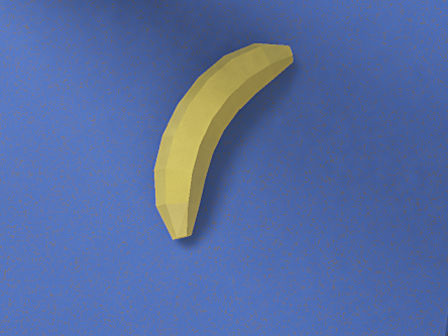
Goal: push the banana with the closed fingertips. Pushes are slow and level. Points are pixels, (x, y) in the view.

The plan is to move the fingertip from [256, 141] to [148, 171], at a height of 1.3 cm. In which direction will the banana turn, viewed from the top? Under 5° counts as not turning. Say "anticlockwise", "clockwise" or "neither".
clockwise
